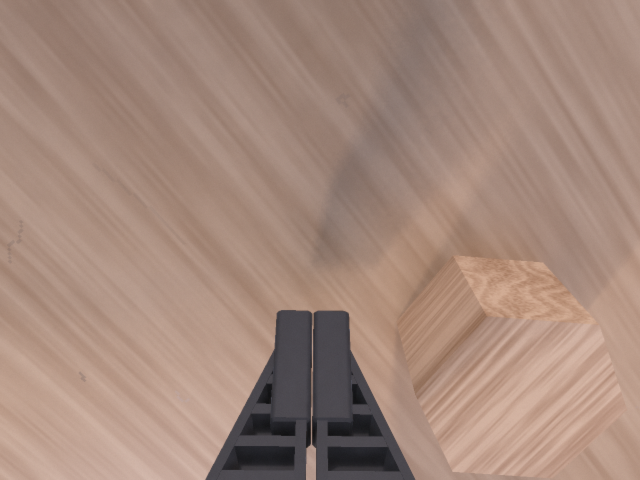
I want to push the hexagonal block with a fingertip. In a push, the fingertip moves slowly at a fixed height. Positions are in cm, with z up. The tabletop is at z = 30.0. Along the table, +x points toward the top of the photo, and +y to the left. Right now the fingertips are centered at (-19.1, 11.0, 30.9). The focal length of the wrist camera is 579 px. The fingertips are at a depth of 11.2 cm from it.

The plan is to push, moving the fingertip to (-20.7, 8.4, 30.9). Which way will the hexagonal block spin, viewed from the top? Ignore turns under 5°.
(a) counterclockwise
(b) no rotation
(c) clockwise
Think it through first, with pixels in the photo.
The push goes from (312, 326) to (439, 396).
In the photo, it goes mostly right.
The center of mass is at (500, 361). Projected to the push's height, it's at (495, 351).
The push's line passes below the center of mass.
Pushing right, below the center of mass, turns it counterclockwise.
Answer: a

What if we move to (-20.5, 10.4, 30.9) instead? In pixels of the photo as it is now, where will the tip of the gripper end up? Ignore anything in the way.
(344, 386)

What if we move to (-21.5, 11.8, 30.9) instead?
(278, 428)
